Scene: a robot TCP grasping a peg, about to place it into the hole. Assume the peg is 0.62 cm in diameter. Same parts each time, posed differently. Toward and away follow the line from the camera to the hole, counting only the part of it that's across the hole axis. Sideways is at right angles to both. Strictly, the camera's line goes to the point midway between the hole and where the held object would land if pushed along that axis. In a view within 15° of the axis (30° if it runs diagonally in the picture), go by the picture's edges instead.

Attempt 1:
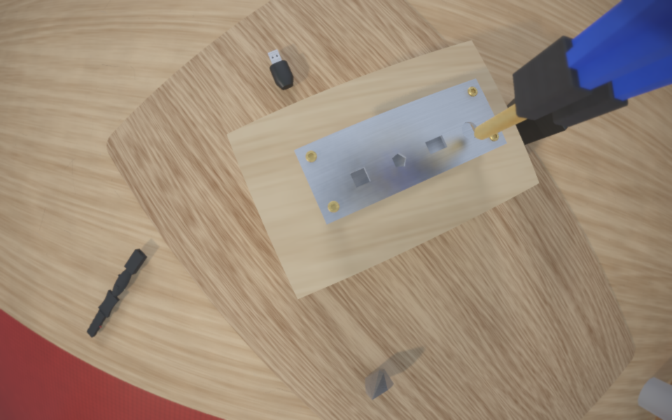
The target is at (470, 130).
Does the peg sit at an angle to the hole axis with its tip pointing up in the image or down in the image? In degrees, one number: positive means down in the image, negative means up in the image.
0
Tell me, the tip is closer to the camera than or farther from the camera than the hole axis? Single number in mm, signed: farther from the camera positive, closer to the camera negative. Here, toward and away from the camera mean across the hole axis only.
-2
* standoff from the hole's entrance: 8 mm

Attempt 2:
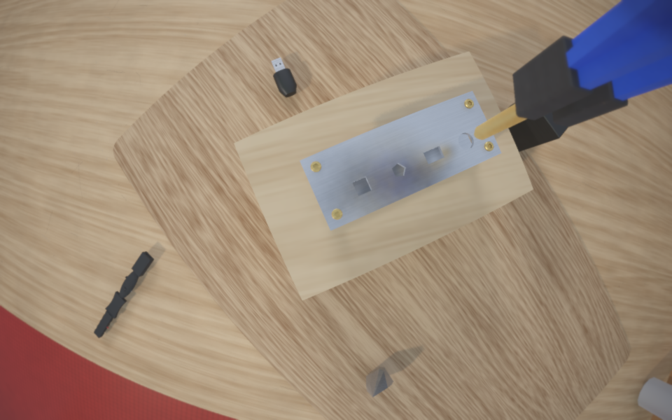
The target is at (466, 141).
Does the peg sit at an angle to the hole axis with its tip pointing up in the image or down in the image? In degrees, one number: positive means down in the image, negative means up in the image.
0
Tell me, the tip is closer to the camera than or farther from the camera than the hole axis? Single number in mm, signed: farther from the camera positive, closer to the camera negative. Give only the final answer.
-2
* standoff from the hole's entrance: 17 mm

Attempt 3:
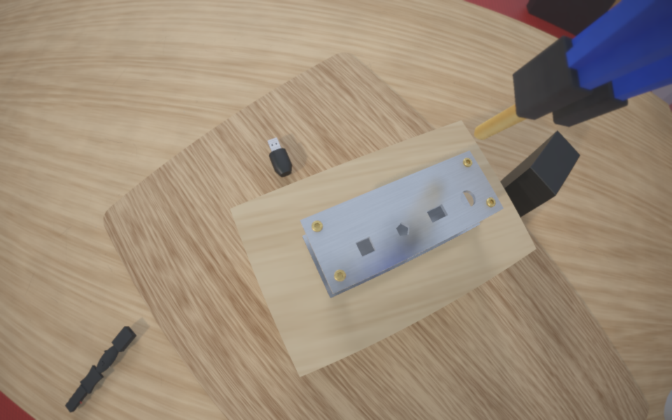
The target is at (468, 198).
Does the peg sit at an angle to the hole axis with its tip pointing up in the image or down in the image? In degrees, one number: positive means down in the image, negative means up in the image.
-12
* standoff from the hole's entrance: 25 mm

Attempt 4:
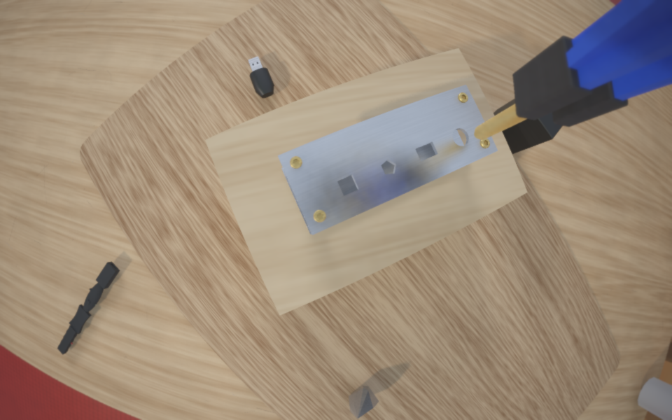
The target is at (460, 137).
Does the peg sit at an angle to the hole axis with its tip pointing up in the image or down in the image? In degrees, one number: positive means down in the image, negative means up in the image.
0
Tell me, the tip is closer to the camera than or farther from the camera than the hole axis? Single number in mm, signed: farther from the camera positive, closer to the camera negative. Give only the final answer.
4
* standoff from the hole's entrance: 6 mm

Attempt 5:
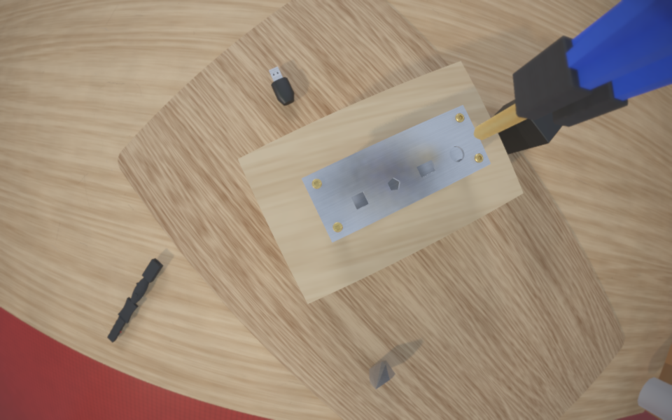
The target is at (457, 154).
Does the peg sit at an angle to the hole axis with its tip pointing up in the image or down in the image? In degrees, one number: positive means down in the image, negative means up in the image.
2
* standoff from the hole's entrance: 28 mm

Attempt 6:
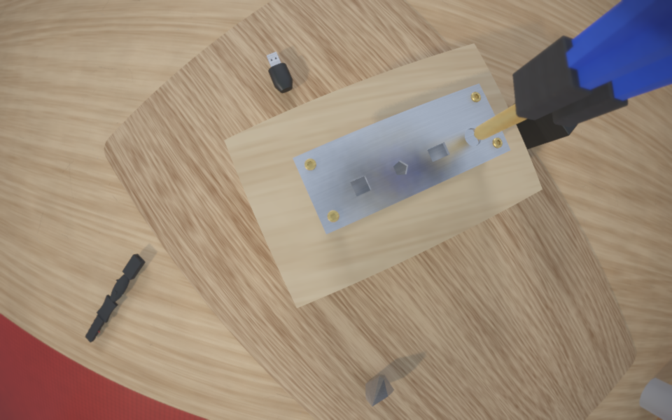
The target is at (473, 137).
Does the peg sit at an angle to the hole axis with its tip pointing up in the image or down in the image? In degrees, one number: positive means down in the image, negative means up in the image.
0
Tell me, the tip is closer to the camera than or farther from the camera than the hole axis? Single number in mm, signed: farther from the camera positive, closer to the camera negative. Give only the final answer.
0
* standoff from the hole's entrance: 5 mm

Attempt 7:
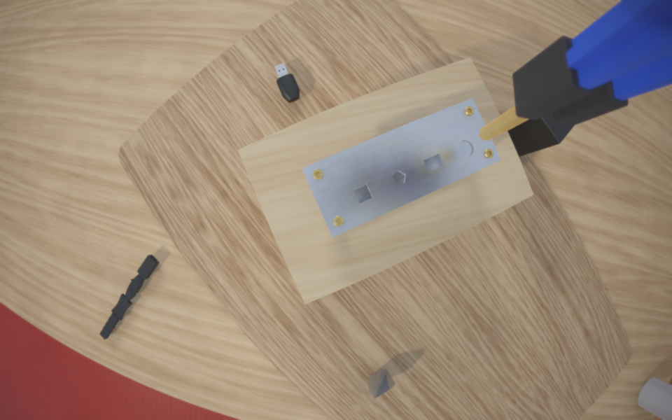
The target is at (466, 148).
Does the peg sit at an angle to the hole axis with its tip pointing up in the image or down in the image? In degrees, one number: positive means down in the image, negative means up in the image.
1
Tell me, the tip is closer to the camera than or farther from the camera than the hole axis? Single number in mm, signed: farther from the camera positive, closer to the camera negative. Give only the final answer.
1
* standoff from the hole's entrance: 19 mm

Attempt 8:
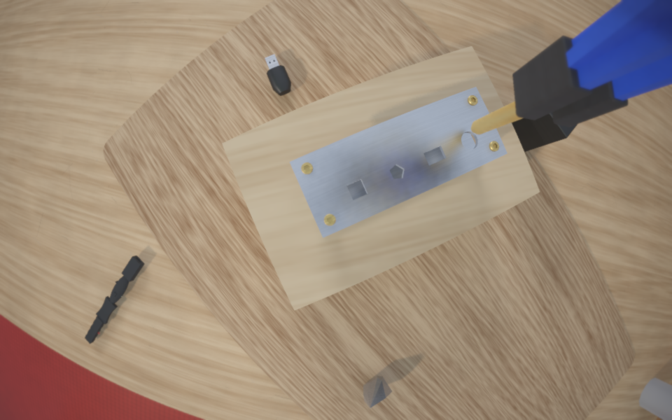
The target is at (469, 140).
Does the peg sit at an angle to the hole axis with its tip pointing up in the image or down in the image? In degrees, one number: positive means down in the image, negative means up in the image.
-3
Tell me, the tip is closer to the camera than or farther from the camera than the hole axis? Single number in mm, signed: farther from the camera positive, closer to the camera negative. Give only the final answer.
2
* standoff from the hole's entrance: 6 mm
